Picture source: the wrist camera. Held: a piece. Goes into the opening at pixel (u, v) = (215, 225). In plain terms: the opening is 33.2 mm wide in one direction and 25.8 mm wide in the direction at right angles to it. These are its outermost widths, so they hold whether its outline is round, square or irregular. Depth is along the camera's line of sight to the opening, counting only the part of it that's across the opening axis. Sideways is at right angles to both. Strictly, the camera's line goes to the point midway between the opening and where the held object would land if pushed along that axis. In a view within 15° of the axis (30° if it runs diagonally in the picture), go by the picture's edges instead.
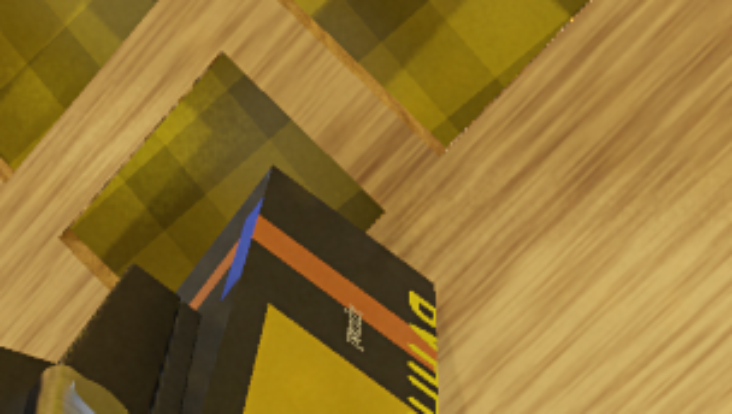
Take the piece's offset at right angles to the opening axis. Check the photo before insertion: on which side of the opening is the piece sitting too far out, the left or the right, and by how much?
The right, 12.4 mm

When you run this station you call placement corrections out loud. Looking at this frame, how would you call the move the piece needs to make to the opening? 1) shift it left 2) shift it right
1

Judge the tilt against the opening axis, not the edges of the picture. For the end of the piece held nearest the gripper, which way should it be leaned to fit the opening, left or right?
left

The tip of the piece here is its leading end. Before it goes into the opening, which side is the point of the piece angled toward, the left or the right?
It's angled toward the left.

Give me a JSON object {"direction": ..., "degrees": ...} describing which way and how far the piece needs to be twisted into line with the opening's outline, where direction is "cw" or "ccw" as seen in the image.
{"direction": "cw", "degrees": 4}

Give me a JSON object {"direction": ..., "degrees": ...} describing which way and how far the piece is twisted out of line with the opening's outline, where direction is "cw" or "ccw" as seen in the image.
{"direction": "ccw", "degrees": 4}

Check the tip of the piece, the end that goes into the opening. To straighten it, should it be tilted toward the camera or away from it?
Toward the camera

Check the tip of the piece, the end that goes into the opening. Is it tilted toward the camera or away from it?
Away from it
